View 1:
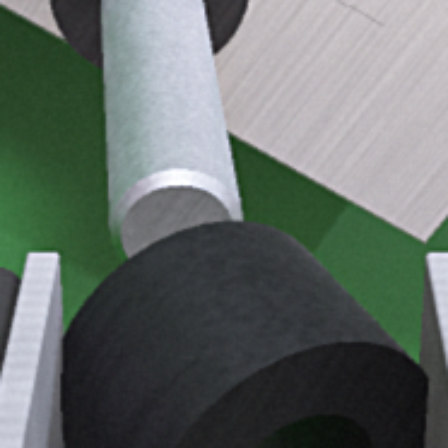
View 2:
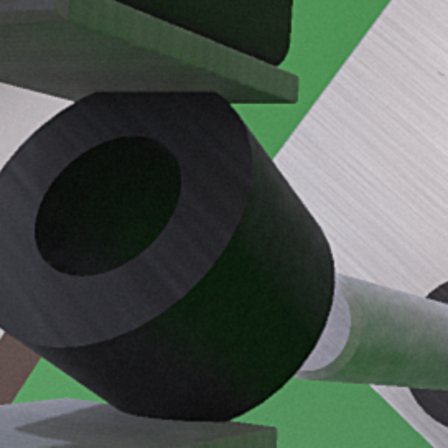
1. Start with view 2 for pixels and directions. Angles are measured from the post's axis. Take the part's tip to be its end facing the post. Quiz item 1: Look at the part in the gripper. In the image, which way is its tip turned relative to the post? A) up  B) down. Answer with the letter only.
B
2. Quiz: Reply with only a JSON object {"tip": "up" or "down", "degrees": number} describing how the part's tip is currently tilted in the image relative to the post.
{"tip": "down", "degrees": 22}
